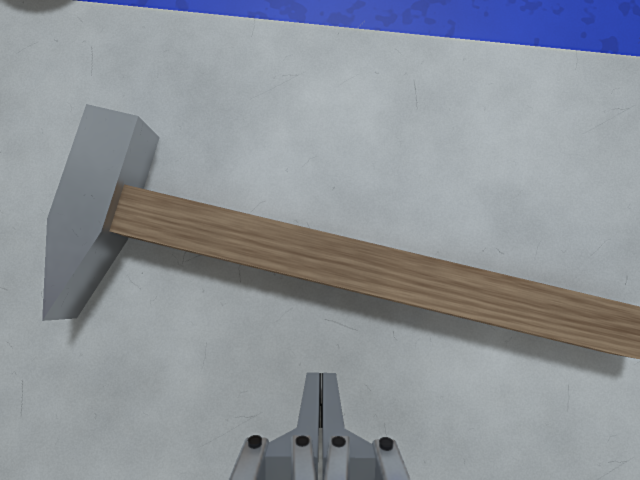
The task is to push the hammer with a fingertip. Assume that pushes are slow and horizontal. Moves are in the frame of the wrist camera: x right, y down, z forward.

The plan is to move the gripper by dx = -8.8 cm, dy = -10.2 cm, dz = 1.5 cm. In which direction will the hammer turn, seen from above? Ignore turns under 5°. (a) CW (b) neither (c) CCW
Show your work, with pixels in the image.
The push goes from (321, 387) to (133, 158).
In the image, it goes mostly up.
The center of mass is at (138, 208). Projected to the push's height, it's at (134, 205).
The push's line passes right of the center of mass.
Pushing up, right of the center of mass, turns it counterclockwise.
Answer: c

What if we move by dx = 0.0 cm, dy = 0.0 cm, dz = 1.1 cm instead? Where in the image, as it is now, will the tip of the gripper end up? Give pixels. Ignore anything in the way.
(321, 378)

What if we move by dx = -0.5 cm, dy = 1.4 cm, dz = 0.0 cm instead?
(310, 419)

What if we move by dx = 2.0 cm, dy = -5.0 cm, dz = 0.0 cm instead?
(368, 271)

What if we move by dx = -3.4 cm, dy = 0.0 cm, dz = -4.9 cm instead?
(213, 443)
